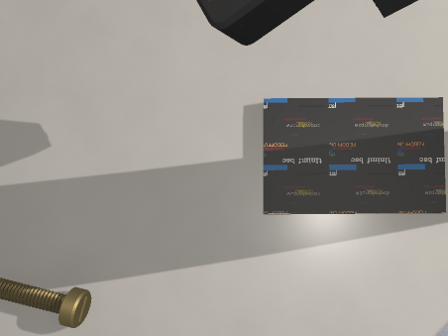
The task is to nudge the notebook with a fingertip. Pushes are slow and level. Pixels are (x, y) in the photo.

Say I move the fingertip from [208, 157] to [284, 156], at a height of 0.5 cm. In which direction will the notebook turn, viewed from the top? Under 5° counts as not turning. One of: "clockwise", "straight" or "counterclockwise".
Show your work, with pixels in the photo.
In the photo, it goes mostly right.
The center of mass is at [353, 156].
The push's line passes through the center of mass.
Pushing right, through the center of mass, slides it with almost no turn.
Answer: straight
